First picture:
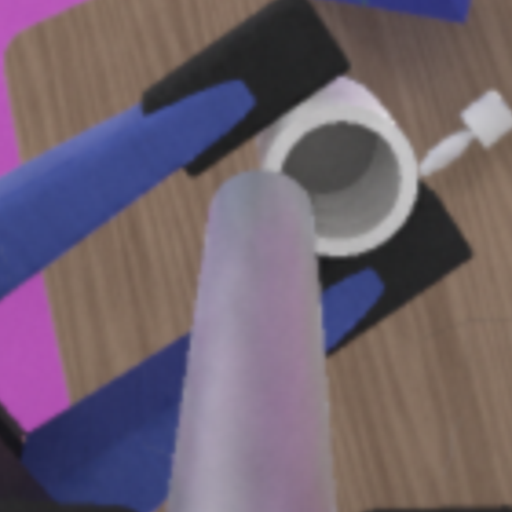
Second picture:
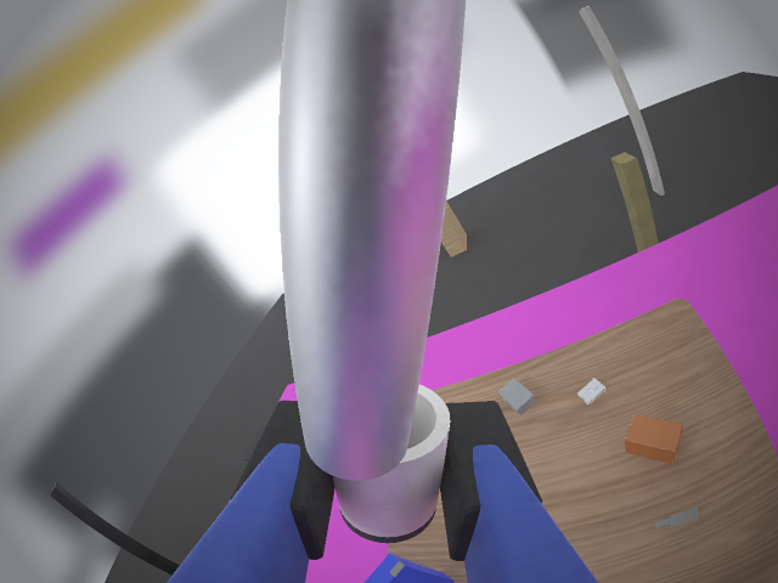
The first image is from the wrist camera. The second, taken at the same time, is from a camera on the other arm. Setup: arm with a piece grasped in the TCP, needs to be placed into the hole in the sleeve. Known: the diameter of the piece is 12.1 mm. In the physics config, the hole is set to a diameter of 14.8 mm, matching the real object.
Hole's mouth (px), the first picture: [340, 181]
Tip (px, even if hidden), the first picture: [261, 215]
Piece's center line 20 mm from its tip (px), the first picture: [258, 301]
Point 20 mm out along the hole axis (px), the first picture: [362, 235]
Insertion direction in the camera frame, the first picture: [-0.01, -0.29, 0.96]
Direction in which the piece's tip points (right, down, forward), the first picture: [0.04, -0.41, 0.91]
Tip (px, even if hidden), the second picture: [356, 439]
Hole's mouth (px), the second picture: [386, 415]
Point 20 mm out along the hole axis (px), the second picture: [384, 287]
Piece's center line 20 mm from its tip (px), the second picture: [358, 286]
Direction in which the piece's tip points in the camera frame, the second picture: [-0.07, 0.88, 0.48]
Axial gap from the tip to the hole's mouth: 4.6 mm
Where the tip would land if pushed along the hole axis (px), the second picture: [359, 464]
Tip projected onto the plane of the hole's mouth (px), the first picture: [259, 203]
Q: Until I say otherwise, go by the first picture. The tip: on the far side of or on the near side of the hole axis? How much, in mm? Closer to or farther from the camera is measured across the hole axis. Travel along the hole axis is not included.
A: 0.1 mm to the far side
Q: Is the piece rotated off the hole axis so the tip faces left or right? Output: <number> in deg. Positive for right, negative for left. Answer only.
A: 4.5
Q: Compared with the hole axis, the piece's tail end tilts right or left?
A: Left
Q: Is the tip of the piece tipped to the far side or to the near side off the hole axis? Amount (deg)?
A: 6.2° to the near side
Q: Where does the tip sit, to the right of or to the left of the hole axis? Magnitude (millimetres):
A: 10.1 mm left
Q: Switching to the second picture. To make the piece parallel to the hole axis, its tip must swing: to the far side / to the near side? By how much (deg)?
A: 6.7° to the near side
